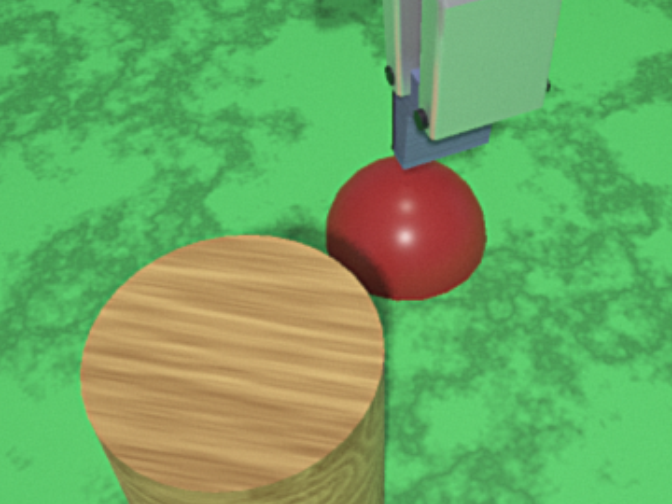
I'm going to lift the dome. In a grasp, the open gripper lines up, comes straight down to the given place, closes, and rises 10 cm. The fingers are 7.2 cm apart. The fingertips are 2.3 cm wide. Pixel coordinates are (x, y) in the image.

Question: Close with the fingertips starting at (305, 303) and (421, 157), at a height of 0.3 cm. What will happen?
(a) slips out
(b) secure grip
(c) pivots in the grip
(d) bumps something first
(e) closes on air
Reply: b
